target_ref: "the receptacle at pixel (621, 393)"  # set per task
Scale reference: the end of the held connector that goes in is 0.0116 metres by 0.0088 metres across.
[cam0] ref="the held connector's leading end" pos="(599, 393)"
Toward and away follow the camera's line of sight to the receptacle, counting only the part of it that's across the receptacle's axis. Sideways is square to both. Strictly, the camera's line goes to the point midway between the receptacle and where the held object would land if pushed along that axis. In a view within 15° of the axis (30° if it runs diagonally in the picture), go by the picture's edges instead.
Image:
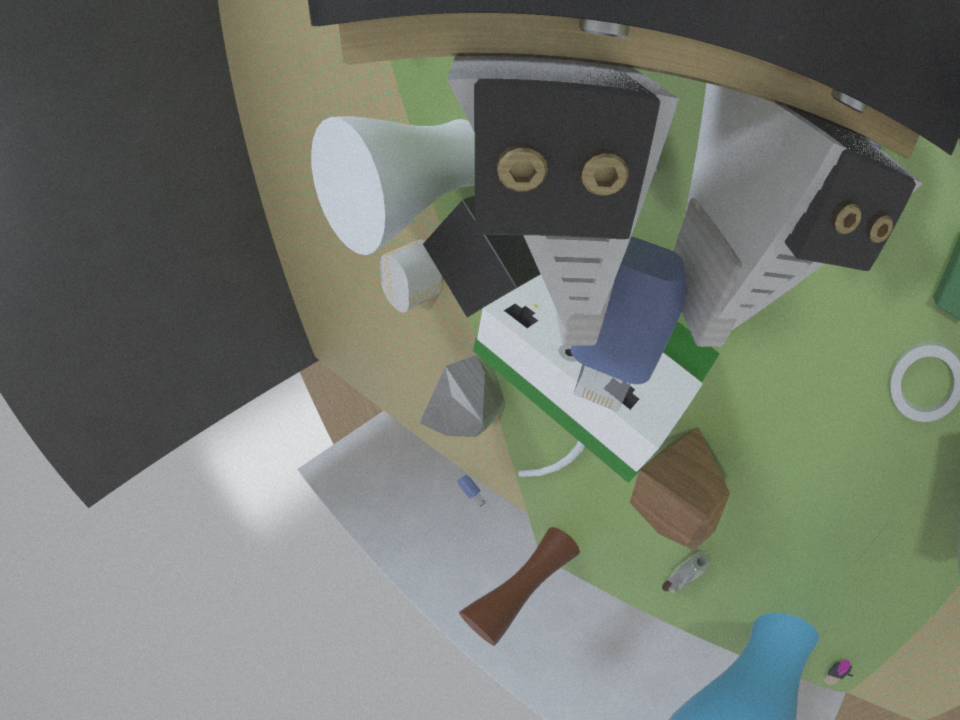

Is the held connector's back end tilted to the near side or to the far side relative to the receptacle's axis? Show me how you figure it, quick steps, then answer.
If it were straight, the held connector would be seen about 43° from end-on
It's seen about 38° from end-on
Its back end leans 43 - 38 = 5° to the near side, so its tip points to the far side
Final answer: near side

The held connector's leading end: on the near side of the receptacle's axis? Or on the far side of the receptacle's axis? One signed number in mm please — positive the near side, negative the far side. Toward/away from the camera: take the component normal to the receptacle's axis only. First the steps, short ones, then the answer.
Tip at (599, 393), receptacle at (621, 393)
Gap along the axis ≈ 27.7 mm
Pushed straight in, it lands at (566, 448)
Its miss has a component of 75.6 px to the near side
Scale that way ≈ 2.45 px/mm
Offset = 75.6 / 2.45 = 30.9 mm
Final answer: 30.9

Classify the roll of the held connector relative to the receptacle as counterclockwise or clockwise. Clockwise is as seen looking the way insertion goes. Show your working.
Across its tip, its midline runs from (577, 384) to (621, 402)
Matched to the receptacle, that would run from (580, 380) to (618, 407)
So it's rolled about 17° counterclockwise
Final answer: counterclockwise

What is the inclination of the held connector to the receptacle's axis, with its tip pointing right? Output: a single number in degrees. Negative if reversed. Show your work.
Tip at (599, 393)
30 mm back along its center line: (632, 302)
If it were straight, that would be at (649, 302)
The difference has a component of 14.7 px left
At about 5.12 px/mm, that's 14.7 / 5.12 = 2.9 mm
Its back end leans asin(2.9 / 30) = 6° that way, so its tip points right
Final answer: 6
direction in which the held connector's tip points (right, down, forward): [0.00, 0.64, 0.77]
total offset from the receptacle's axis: 31.3 mm
